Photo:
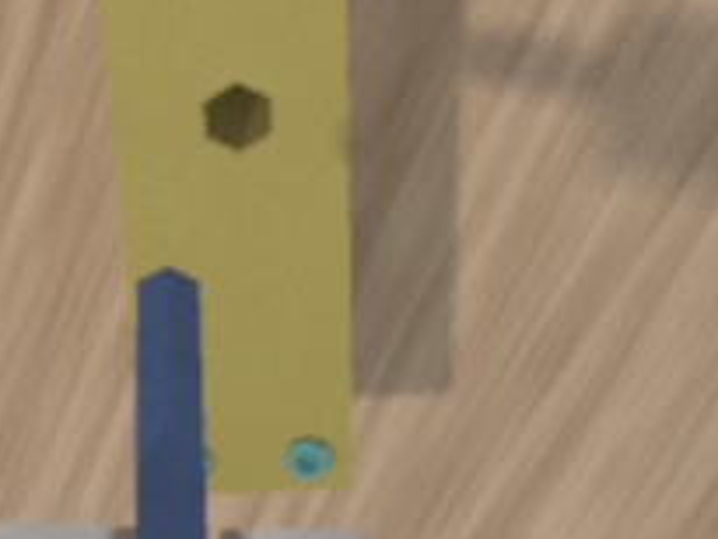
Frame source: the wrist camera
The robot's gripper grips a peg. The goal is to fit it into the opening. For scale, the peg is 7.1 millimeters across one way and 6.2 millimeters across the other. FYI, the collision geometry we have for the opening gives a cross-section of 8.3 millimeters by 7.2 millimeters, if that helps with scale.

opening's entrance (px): (238, 119)
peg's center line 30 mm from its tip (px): (170, 495)
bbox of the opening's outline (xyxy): [205, 86, 271, 151]
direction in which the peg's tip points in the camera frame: [0.01, -0.71, 0.70]
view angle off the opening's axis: 27°
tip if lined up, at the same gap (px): (240, 289)
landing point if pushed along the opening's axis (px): (174, 122)
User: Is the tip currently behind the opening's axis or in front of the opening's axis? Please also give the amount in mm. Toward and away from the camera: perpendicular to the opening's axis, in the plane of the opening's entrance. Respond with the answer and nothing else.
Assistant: behind, 0.4 mm
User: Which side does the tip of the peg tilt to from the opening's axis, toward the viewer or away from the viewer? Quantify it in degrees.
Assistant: toward, 4°
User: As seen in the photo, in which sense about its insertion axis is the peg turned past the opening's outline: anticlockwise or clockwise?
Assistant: clockwise
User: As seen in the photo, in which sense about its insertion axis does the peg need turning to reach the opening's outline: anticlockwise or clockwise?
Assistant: anticlockwise
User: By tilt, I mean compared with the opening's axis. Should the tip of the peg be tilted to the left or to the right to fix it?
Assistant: The tip should be tilted to the right.
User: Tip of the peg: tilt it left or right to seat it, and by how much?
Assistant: Right by 2°
